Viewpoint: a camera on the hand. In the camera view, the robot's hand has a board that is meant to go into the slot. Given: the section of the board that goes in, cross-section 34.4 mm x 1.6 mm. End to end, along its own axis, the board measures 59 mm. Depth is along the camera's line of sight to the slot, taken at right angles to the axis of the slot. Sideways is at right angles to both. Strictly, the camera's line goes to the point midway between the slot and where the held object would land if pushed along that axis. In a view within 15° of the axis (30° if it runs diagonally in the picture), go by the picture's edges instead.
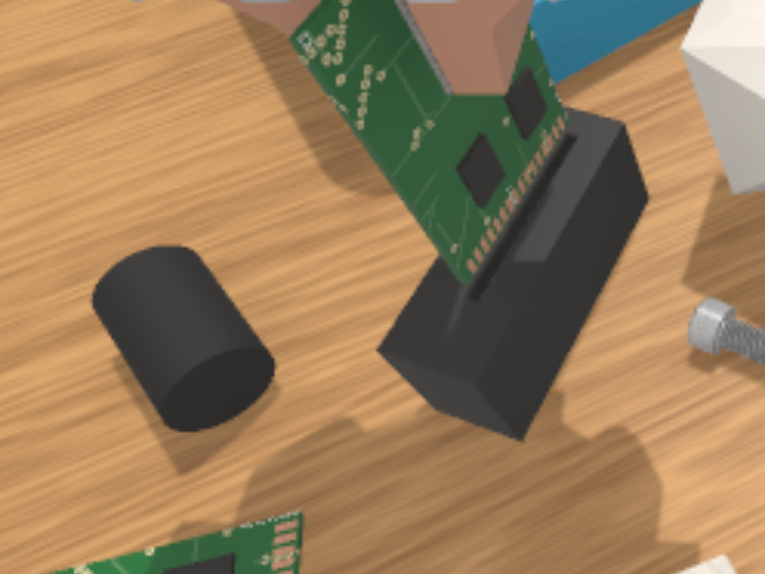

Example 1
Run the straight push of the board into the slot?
Yes. It's lined up and straight, so guide it straight in.
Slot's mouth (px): [524, 212]
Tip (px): [517, 197]
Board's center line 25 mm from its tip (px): [471, 109]
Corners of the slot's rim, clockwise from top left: [566, 134], [576, 136], [477, 300], [466, 296]
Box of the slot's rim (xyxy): [466, 134, 576, 300]
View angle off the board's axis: 37 degrees
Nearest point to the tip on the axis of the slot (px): [517, 197]
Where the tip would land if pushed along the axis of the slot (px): [525, 212]
